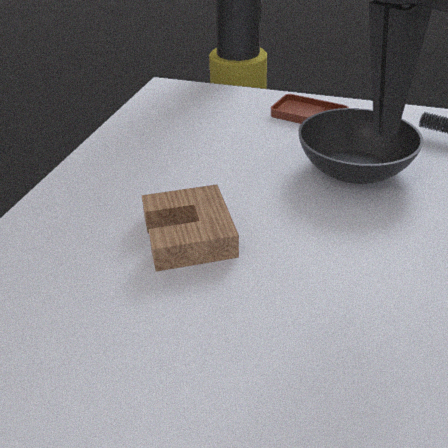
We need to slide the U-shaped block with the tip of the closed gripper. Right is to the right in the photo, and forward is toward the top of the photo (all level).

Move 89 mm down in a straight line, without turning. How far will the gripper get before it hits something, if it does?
All the way
